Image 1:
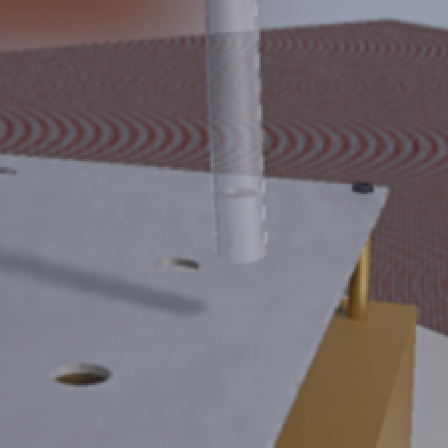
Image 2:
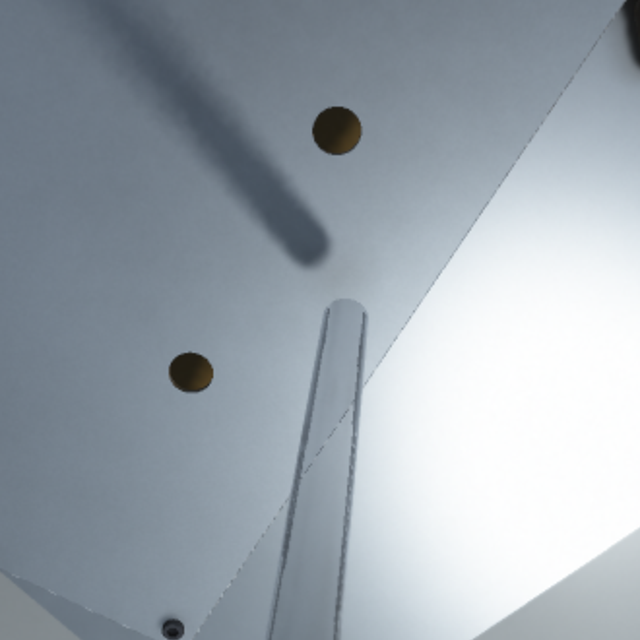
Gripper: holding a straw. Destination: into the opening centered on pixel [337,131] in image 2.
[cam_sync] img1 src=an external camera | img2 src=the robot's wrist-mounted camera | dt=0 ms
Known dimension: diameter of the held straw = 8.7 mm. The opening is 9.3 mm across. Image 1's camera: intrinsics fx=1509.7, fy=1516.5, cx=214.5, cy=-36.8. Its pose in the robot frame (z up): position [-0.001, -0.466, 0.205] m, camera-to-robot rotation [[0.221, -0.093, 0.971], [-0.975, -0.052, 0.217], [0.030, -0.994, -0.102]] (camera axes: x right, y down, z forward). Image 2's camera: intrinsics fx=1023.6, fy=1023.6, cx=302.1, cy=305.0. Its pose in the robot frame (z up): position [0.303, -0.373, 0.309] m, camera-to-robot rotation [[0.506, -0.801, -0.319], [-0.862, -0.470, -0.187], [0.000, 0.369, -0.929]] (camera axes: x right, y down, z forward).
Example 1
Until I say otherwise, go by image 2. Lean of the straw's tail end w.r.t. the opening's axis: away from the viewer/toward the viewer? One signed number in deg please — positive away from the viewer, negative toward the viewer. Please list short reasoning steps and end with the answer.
If it were straight, the straw would be seen about 23° from end-on
It's seen about 26° from end-on
Its tail end leans 26 - 23 = 3° away from the viewer, so its tip points toward the viewer
Answer: 3
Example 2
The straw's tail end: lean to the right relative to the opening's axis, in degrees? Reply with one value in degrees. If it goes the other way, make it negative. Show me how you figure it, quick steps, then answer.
Tip at (345, 319)
50 mm back along its center line: (325, 469)
If it were straight, that would be at (359, 452)
The difference has a component of 35.6 px to the left
At about 6.94 px/mm, that's 35.6 / 6.94 = 5.1 mm
Its tail end leans asin(5.1 / 50) = 6° that way, so its tip points to the right
Answer: -6
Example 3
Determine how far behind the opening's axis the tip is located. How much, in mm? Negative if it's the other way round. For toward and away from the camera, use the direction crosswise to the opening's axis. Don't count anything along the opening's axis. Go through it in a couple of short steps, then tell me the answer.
Image 2: tip at (345, 319), opening at (337, 131)
Image 1: tip at (240, 253), opening at (175, 265)
Let g be the gap along the axis, d the offset away from image 2's camera, and s the offset to the right in image 2
s ≈ -2.6 mm
In image 2 it looks 34.9 mm out along the axis: 0.21 g + 0.98 d + 0.03 s = 34.9
In image 1 it looks 2.3 mm out along the axis: 0.96 g - 0.27 d + 0.12 s = 2.3
Solving: g = 12.0 mm, d = 33.1 mm
Answer: 33.1
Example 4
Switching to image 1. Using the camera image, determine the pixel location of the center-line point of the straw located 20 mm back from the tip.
(236, 139)
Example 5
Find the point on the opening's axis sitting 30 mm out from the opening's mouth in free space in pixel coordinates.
(179, 110)
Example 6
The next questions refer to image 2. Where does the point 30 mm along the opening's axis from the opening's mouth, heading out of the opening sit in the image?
(342, 170)
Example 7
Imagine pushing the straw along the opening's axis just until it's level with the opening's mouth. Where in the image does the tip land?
(343, 296)
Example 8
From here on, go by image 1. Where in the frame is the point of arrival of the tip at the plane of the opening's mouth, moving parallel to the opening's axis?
(238, 322)
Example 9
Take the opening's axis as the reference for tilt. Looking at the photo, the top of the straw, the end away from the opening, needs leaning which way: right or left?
right
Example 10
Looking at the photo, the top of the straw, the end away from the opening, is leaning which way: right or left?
left
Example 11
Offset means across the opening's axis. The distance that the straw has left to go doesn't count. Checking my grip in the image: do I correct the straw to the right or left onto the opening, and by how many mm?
Left, 11.7 mm
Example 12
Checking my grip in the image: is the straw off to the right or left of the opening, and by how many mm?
Right, 11.7 mm
